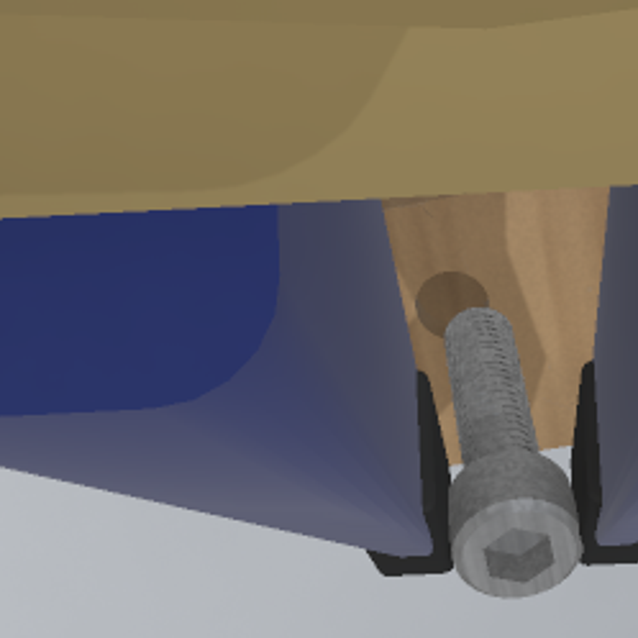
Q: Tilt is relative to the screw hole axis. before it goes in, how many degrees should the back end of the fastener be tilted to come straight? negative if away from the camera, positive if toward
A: +3°
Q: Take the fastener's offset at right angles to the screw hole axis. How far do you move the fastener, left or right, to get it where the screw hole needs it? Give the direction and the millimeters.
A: 3.6 mm left
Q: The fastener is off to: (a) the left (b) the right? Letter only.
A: b
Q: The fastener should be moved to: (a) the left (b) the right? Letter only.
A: a
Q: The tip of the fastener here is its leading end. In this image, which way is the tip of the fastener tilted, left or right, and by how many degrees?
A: Left, 5 degrees
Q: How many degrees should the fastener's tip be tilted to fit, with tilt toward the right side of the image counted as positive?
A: 5°
